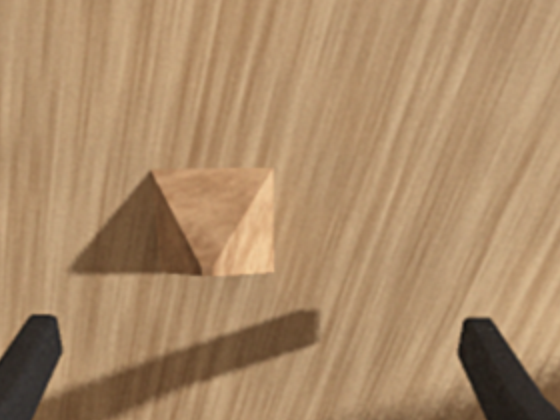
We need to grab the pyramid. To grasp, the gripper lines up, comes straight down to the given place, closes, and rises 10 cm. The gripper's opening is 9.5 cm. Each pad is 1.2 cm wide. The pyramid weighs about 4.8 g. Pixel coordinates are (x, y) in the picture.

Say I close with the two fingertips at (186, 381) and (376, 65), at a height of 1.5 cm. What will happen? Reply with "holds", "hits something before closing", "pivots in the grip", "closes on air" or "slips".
slips
